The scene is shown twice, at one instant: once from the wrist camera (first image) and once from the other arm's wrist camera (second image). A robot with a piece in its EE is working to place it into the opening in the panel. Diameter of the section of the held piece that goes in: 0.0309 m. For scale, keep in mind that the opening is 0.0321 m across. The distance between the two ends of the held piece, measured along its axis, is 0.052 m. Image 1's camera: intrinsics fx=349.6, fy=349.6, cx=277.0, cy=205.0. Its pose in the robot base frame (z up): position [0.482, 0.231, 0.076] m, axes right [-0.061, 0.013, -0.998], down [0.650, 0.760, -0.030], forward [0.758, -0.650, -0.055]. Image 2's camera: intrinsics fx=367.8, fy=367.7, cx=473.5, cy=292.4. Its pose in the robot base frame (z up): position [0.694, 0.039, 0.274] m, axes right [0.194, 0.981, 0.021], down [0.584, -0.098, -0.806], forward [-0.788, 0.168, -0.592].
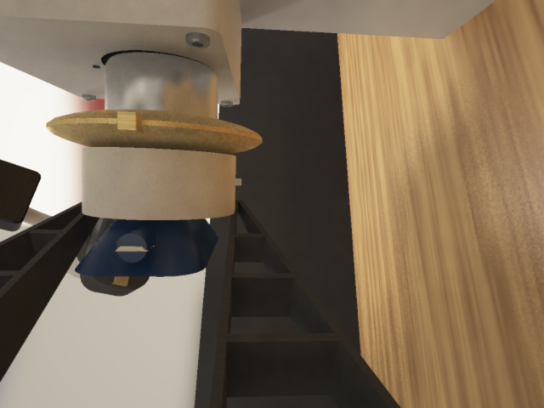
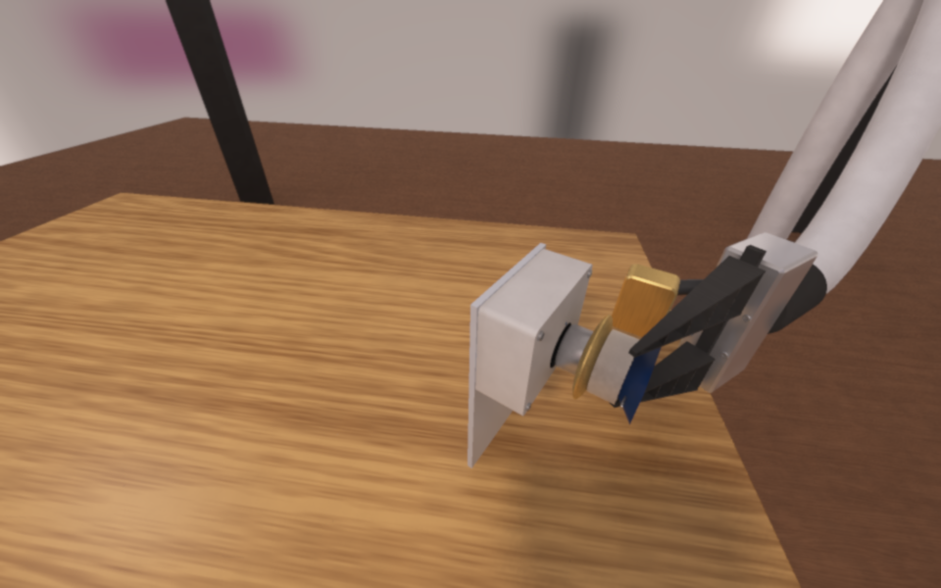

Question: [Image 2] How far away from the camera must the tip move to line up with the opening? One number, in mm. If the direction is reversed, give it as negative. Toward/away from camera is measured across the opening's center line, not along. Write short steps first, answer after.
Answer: Image 2: tip at (565, 344), opening at (560, 345)
Image 1: tip at (164, 70), opening at (160, 69)
Let g be the gap along the axis, d the offset away from image 2's camera, and s the offset downward in image 2
s ≈ -1.4 mm
In image 2 it looks 2.3 mm out along the axis: 0.98 g + 0.19 d = 2.3
In image 1 it looks 1.0 mm across the axis (right is positive): 0.47 d + 0.88 s = 1.0
Solving: g = 1.4 mm, d = 4.7 mm
Final answer: -4.7
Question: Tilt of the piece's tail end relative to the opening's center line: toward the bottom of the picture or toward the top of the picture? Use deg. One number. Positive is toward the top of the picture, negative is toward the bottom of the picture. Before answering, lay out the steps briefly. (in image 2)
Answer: Tip at (565, 344)
50 mm back along its center line: (643, 379)
If it were straight, that would be at (643, 379)
The difference has a component of 0.0 px toward the bottom of the picture
At about 1.67 px/mm, that's 0.0 / 1.67 = 0.0 mm
Its tail end leans asin(0.0 / 50) = 0° that way
Final answer: 0
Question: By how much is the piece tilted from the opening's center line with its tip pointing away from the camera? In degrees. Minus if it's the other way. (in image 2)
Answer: 0
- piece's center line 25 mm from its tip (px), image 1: (163, 157)
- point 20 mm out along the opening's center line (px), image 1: (160, 136)
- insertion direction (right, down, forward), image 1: [0.03, -1.00, -0.08]
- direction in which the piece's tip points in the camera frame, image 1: [0.03, -1.00, -0.08]
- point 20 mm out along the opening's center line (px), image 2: (590, 358)
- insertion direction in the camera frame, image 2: [-0.83, -0.35, 0.44]
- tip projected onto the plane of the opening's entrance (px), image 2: (563, 344)
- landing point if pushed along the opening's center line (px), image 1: (164, 65)
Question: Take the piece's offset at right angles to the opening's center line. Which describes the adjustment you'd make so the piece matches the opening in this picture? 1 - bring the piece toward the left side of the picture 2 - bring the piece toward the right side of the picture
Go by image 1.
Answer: 1
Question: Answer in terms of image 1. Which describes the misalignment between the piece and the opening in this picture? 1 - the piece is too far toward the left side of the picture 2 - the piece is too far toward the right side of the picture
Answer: 2
